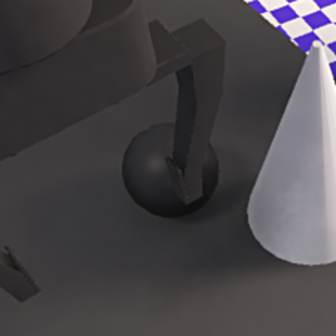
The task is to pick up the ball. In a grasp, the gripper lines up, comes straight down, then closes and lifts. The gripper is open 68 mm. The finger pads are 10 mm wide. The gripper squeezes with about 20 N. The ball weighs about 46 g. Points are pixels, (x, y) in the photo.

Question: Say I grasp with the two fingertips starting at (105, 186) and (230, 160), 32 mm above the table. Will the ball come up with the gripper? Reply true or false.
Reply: true
